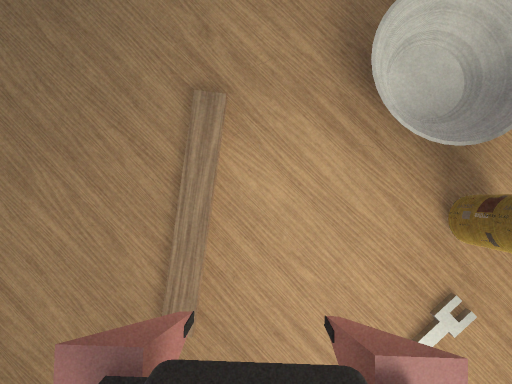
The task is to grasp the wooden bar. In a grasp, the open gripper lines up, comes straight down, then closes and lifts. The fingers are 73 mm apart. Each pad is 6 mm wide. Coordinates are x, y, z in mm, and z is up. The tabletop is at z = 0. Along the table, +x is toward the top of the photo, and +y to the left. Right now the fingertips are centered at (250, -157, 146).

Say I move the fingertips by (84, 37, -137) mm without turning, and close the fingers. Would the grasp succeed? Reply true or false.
false

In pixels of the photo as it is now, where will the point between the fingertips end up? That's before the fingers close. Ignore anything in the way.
(225, 183)
